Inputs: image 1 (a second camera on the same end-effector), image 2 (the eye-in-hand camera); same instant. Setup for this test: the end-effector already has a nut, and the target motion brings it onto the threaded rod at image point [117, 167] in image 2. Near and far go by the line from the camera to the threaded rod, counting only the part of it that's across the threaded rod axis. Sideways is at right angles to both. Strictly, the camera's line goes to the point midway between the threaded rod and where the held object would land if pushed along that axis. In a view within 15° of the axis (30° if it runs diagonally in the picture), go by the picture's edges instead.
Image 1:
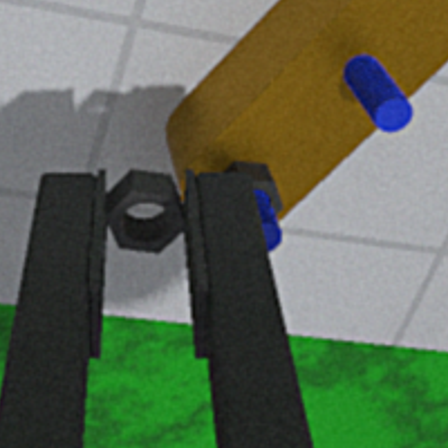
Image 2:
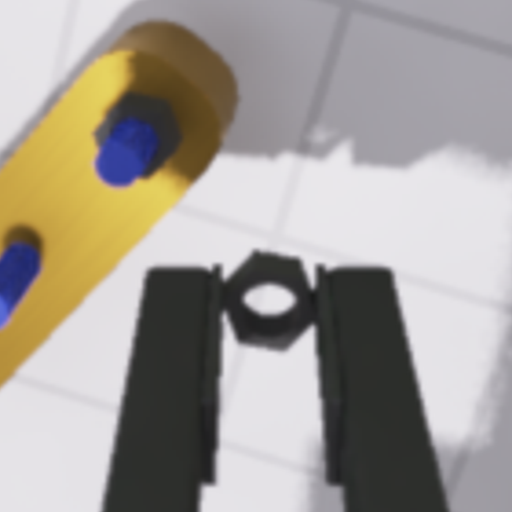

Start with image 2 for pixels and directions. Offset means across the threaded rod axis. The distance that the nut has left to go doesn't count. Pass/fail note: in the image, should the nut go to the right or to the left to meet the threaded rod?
To the left
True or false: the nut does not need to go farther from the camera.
True
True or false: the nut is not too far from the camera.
False
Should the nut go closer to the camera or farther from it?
Closer
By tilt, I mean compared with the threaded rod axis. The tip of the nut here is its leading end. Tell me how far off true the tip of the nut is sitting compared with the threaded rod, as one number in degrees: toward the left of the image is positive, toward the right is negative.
5°
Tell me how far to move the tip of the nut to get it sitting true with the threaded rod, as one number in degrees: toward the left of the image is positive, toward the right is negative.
-5°
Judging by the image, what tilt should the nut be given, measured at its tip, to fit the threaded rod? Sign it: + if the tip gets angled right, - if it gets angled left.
5°
